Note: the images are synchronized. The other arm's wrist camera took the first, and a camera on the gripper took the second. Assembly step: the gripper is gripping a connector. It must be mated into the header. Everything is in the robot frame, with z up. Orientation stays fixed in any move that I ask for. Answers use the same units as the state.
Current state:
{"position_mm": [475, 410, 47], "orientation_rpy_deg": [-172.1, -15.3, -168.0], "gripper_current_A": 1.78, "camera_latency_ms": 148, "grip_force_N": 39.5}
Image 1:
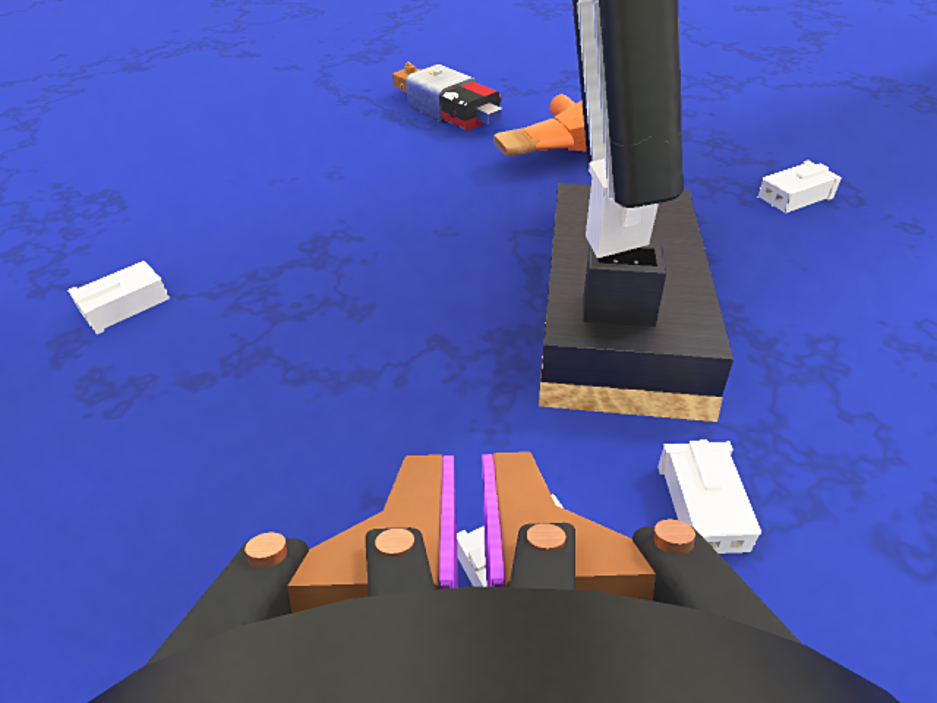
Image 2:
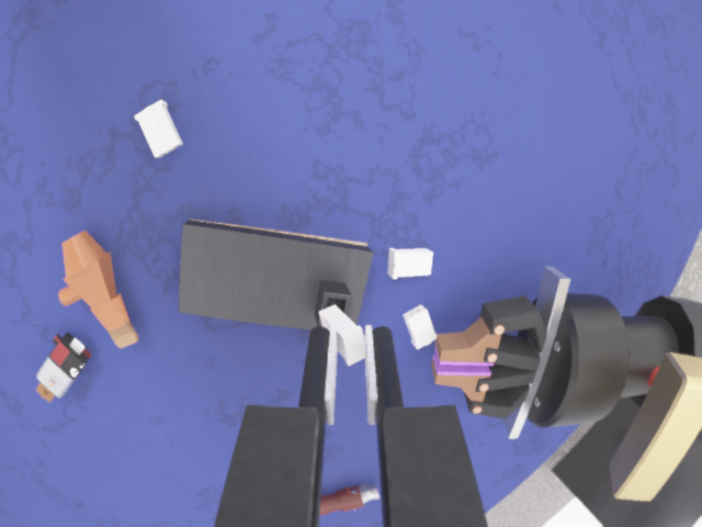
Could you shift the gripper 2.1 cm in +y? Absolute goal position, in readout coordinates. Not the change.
[475, 431, 47]
